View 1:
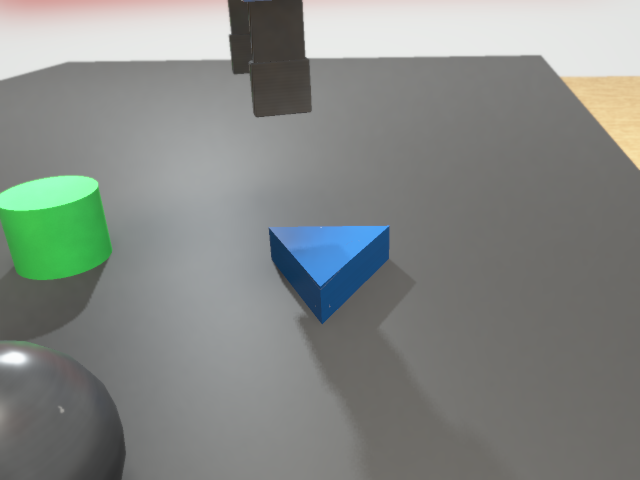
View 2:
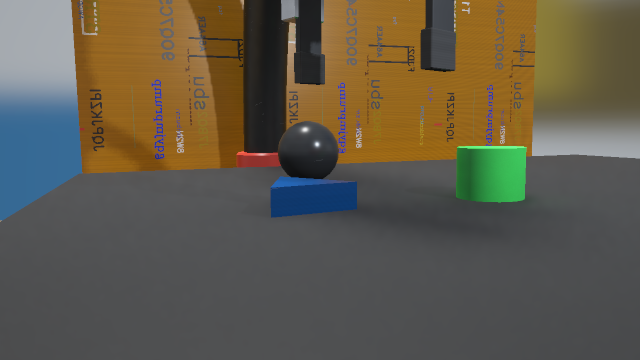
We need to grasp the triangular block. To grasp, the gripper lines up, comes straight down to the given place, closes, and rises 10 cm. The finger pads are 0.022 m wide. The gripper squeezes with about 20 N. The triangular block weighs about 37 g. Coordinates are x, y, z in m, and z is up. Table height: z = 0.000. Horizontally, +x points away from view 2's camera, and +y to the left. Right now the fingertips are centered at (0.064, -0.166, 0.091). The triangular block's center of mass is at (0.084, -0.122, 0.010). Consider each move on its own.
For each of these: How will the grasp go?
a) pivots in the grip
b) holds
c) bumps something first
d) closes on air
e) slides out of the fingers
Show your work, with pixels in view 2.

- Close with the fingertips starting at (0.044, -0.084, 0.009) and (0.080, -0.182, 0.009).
Open fingertips: (242, 206) and (387, 196)
Their height above the table: 0.009 m
Way in: clear.
The fingers overlap it by 0.011 m from their tips.
Width at the pads: 0.064 m
Once gripped, the pads press on it head-on.
Weight: about 37 g
Center of mass: (302, 195), 0.020 m horizontally from the middle of where it's gripped
The pads can hold that.
Answer: b

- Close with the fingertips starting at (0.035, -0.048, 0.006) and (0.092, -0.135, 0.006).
Open fingertips: (182, 213) and (321, 198)
Their height above the table: 0.006 m
Way in: a finger hits the triangular block at (330, 181).
Answer: c

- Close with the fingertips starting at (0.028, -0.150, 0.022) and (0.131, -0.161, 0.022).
Open fingertips: (346, 187) and (353, 171)
Their height above the table: 0.022 m
Way in: clear.
Between the pads: nothing. They close 0.002 m short of it.
Answer: d

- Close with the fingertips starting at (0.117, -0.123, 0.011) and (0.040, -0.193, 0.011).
Open fingertips: (305, 188) and (413, 201)
Their height above the table: 0.011 m
Way in: a finger hits the triangular block at (289, 177).
Answer: c
